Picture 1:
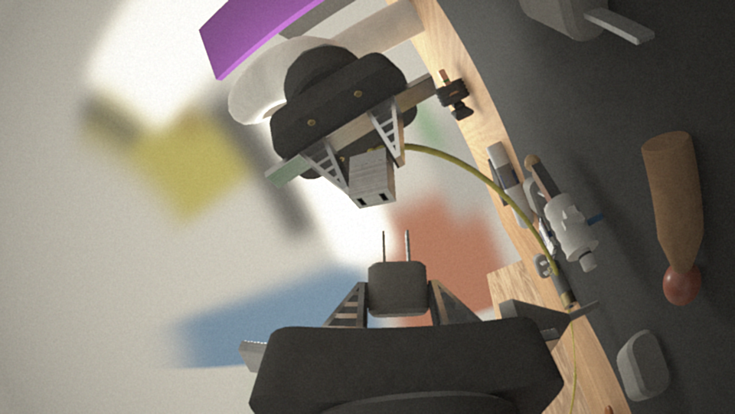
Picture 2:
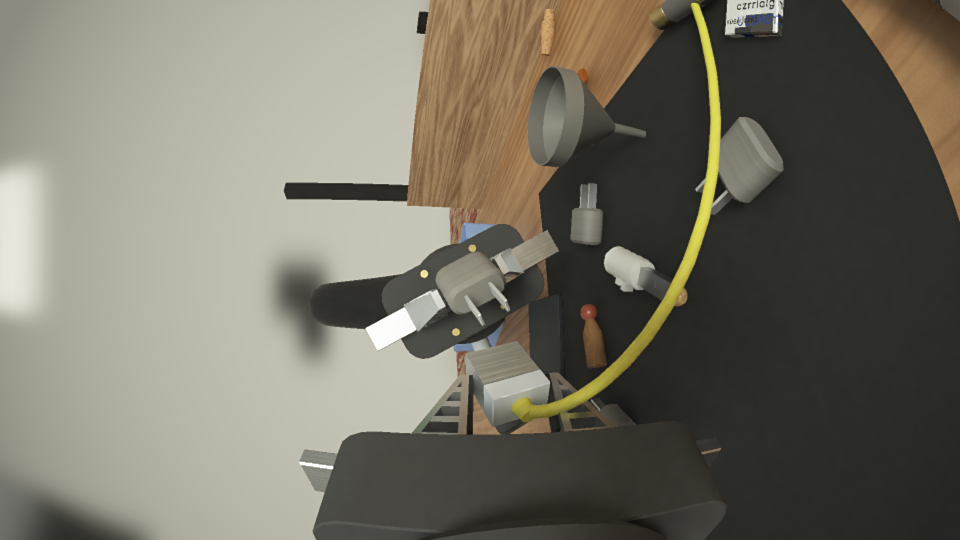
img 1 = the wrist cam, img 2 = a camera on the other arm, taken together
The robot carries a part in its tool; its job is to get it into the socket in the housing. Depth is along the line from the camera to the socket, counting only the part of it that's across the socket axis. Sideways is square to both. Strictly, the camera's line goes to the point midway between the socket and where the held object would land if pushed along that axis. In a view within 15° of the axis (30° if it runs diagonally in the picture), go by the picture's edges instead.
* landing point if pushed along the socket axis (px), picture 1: (393, 207)
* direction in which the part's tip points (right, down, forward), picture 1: [-0.01, -0.87, 0.49]
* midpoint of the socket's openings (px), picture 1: (372, 199)
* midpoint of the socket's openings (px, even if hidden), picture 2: (491, 361)
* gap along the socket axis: 15 mm
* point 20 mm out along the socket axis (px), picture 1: (373, 233)
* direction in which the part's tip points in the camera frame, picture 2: [0.36, 0.40, -0.85]
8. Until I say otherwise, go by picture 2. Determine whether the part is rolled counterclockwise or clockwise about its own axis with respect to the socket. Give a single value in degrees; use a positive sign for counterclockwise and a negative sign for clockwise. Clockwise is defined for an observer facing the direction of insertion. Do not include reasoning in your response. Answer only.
-21
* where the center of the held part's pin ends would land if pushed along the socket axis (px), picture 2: (509, 331)
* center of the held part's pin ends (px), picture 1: (395, 232)
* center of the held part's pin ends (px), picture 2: (494, 313)
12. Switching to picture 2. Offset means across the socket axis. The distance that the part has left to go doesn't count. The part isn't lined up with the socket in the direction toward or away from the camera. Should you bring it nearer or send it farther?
Farther
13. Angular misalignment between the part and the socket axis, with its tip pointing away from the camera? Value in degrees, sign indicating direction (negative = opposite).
1
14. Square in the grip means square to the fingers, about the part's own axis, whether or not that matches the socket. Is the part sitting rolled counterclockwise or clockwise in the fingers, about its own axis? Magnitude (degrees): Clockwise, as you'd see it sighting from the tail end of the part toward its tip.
0°
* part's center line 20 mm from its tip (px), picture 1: (396, 267)
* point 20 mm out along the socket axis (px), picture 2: (474, 335)
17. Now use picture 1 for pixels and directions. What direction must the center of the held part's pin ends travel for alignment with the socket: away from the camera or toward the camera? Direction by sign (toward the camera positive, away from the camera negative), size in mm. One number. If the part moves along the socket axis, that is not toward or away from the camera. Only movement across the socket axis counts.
9
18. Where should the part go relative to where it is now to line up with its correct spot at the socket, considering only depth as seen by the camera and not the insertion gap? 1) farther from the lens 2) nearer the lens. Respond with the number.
2
